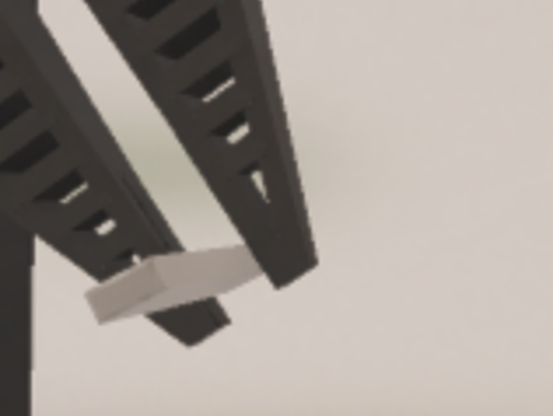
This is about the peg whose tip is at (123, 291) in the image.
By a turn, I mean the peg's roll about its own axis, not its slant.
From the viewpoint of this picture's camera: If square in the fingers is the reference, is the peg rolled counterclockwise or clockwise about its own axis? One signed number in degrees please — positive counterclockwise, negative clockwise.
-6
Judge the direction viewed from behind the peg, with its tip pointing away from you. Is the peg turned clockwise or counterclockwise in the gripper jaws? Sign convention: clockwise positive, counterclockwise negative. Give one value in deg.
-6
